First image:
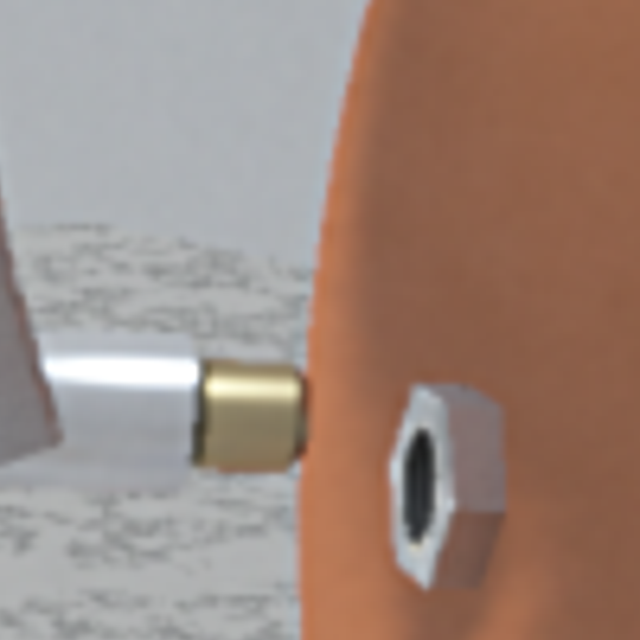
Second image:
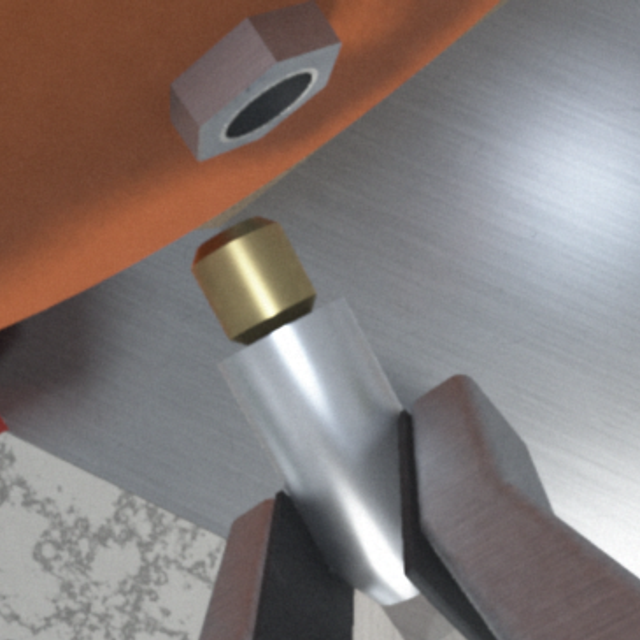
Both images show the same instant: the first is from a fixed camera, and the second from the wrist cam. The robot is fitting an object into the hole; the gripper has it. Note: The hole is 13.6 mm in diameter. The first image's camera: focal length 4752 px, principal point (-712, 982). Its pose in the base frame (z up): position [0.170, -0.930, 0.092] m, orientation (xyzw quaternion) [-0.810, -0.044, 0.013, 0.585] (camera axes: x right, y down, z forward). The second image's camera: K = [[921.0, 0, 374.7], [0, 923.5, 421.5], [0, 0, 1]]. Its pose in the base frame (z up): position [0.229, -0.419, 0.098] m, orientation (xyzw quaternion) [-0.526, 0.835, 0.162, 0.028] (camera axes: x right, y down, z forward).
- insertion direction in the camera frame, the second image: [-0.56, -0.82, -0.08]
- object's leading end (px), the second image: (228, 233)
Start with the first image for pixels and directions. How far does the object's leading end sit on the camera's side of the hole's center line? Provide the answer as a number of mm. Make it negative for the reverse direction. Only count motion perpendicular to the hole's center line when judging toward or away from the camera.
-11.3
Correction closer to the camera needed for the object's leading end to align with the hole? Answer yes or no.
yes
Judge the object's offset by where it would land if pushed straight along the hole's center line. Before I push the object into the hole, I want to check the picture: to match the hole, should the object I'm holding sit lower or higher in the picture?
lower
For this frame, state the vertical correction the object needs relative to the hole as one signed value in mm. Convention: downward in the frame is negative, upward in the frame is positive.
-7.5 mm
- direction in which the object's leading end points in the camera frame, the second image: [-0.47, -0.88, -0.12]
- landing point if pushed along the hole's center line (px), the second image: (181, 164)
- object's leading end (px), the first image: (304, 418)
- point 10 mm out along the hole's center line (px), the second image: (313, 171)
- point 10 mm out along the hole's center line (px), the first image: (333, 484)
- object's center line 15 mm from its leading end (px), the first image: (174, 414)
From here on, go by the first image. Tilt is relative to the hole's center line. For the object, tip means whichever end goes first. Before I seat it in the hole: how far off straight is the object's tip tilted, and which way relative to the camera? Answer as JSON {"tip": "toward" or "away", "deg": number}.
{"tip": "toward", "deg": 7}
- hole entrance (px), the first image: (419, 486)
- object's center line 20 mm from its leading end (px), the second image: (302, 370)
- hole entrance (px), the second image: (269, 106)
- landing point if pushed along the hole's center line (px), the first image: (393, 420)
